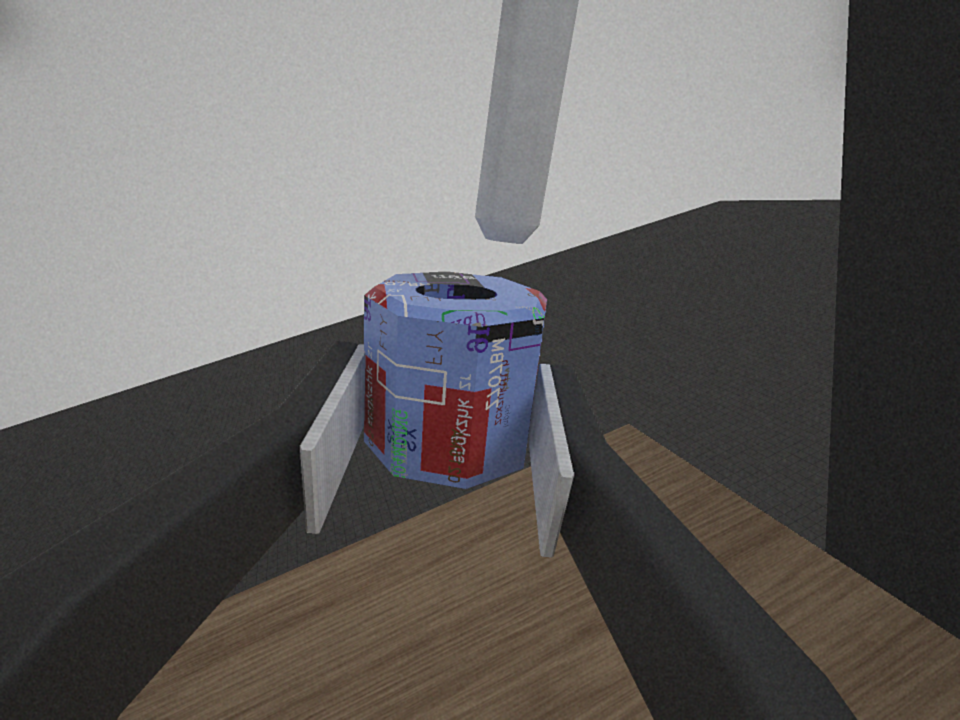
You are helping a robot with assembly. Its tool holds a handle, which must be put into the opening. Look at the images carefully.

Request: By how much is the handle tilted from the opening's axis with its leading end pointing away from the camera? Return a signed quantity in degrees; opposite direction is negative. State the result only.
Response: -1

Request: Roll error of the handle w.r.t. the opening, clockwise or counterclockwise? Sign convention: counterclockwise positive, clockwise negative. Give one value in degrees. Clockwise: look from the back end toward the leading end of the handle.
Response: -6

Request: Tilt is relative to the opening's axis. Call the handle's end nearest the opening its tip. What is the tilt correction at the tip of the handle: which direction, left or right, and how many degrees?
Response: Right, 3°

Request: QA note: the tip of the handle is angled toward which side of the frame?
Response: Left

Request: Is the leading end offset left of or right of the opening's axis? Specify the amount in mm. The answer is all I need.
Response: Right, 9.0 mm

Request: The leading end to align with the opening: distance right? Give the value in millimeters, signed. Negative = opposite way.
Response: -9.0

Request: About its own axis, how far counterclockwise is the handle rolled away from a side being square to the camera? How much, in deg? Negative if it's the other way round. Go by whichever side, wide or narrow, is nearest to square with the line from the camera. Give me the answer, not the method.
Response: 11

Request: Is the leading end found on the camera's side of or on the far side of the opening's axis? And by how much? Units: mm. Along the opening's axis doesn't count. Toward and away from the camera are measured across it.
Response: Far side, 1.8 mm

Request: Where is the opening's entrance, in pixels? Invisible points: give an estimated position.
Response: (456, 291)

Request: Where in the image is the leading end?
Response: (504, 240)

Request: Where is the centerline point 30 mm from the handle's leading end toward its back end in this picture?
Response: (528, 78)

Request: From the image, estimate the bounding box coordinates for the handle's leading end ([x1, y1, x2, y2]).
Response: [485, 237, 523, 243]

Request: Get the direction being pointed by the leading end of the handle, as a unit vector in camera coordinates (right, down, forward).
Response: [-0.13, 0.93, 0.34]

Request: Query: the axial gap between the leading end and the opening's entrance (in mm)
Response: 11.1 mm

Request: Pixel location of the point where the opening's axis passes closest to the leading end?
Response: (460, 238)
